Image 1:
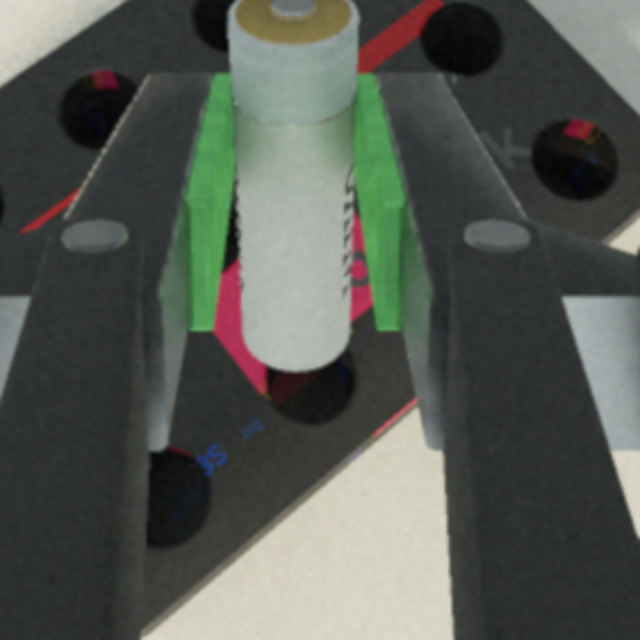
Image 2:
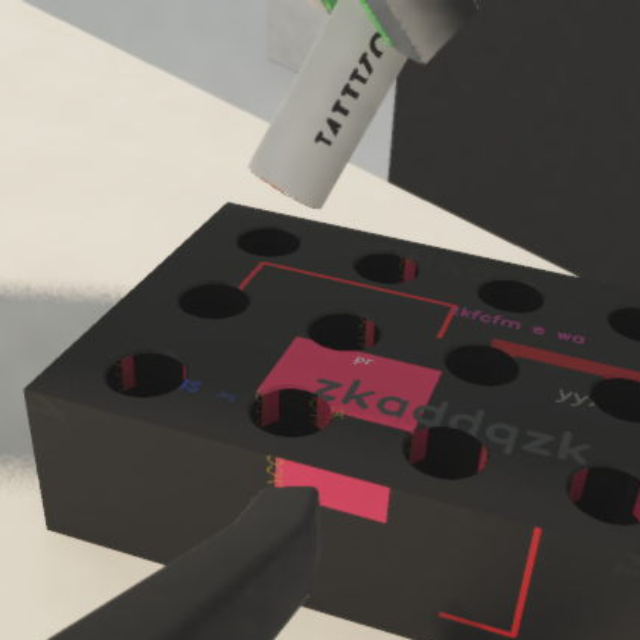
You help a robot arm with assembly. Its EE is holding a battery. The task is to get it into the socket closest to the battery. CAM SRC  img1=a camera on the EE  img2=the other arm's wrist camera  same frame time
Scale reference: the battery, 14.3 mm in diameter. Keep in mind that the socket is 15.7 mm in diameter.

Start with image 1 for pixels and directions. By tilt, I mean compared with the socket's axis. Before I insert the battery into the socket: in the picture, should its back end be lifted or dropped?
Dropped

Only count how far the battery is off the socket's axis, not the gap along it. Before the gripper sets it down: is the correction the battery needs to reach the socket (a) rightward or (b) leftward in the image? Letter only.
a

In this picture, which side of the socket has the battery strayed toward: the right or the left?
It has strayed toward the left.

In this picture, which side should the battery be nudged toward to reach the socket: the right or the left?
It should be nudged toward the right.

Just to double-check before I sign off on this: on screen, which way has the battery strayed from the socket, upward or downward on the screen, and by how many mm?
Downward, 1.2 mm

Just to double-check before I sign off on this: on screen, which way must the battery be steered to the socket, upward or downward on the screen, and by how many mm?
Upward, 1.2 mm
